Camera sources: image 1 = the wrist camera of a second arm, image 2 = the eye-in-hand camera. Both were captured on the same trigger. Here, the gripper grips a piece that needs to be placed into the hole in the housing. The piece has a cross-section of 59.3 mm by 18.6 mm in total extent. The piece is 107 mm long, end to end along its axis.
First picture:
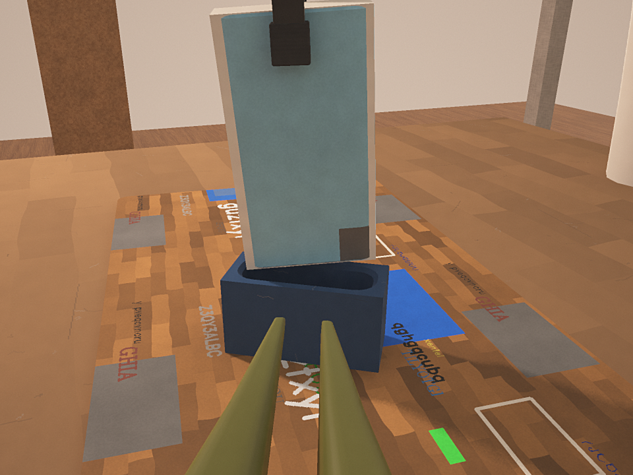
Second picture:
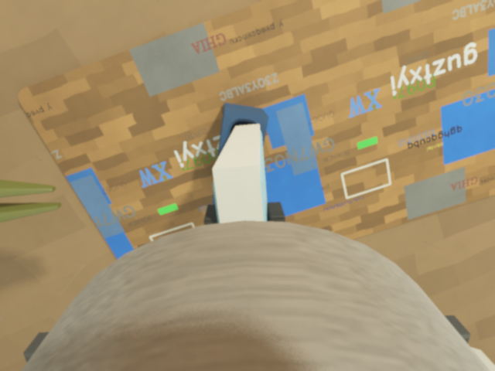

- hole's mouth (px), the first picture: (307,272)
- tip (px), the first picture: (311,254)
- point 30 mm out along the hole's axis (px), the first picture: (307,210)
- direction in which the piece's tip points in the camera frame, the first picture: [0.06, 0.86, 0.50]
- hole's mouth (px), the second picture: (239,162)
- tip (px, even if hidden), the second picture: (251,166)
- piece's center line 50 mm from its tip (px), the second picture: (248,190)
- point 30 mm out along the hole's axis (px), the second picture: (241,177)
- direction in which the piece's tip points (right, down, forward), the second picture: [0.04, -0.34, 0.94]
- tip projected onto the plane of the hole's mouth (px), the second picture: (250,164)
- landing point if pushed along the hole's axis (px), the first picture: (311,264)
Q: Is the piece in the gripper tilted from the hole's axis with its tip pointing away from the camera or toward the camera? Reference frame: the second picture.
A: away
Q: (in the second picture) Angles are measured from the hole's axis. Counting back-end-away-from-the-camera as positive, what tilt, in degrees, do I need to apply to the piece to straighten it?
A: 5 degrees
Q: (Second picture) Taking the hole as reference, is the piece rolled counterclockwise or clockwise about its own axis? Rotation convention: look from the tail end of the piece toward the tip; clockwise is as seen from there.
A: counterclockwise
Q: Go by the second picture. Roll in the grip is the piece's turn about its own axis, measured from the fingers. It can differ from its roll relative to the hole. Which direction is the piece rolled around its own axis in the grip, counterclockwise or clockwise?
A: counterclockwise
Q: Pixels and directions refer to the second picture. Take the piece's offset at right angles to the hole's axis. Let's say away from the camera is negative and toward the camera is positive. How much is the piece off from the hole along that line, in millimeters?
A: -3 mm
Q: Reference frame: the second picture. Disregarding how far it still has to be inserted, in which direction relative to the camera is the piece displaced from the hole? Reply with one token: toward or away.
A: away
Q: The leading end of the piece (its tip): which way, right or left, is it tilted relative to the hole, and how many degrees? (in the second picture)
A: Right, 6°
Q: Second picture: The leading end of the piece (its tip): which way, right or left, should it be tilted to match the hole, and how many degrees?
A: Left, 6°
